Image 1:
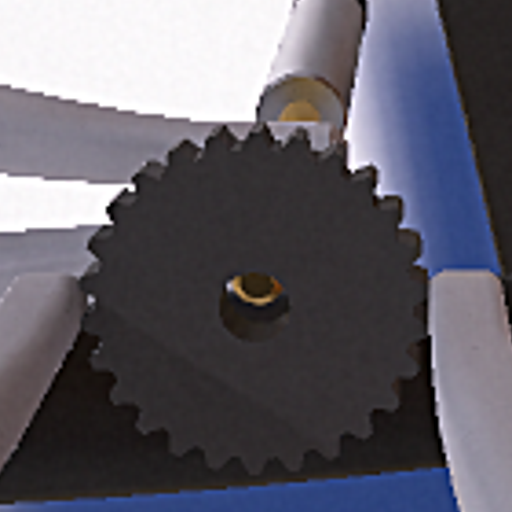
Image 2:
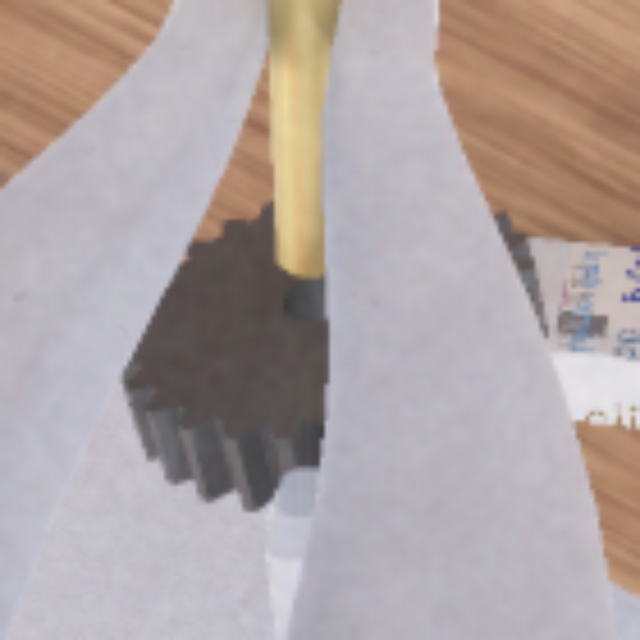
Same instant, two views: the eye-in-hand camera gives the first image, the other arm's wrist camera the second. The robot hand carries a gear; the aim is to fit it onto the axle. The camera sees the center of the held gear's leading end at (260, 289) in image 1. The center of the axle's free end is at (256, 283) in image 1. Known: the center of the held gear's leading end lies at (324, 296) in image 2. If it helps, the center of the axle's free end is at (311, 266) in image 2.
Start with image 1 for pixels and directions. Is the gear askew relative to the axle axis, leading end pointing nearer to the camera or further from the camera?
further

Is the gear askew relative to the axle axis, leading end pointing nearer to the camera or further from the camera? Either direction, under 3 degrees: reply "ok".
further

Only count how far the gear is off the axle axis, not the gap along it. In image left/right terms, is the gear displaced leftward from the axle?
No

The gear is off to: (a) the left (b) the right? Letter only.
b

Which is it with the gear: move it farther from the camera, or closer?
Move it farther from the camera, 1.2 mm.
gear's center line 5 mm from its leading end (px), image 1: (256, 301)
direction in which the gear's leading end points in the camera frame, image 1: [0.01, -0.22, 0.98]
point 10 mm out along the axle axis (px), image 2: (314, 363)
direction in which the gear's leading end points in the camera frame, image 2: [-0.19, -0.92, -0.35]
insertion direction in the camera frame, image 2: [0.00, -0.94, -0.34]
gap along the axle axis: 3.6 mm
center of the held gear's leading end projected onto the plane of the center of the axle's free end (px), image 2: (323, 260)
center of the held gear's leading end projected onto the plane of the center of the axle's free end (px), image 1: (264, 276)

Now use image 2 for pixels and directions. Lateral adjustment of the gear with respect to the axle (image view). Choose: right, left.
Left

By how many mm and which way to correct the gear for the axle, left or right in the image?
1.0 mm left
